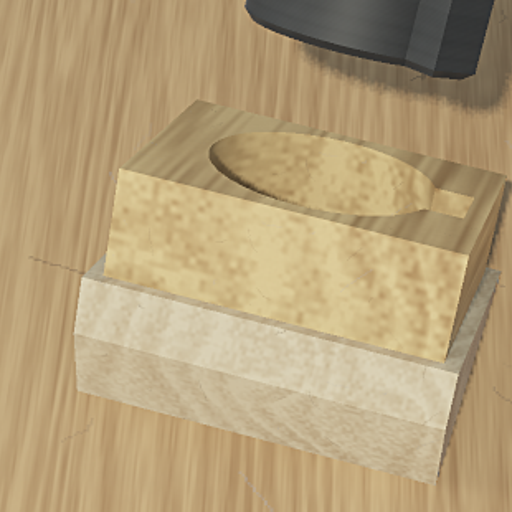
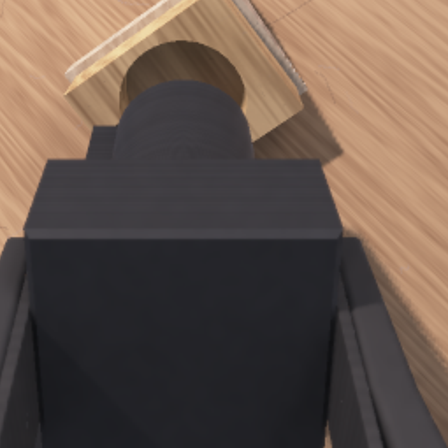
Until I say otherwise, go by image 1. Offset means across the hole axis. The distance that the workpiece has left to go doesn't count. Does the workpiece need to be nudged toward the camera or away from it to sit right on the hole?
Toward it

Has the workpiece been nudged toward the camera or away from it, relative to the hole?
Away from it

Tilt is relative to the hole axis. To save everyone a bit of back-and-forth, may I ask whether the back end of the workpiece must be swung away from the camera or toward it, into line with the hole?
Toward

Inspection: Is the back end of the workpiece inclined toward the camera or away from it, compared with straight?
The back end is inclined 7° away from the camera.

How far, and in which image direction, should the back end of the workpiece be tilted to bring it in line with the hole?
3° to the left
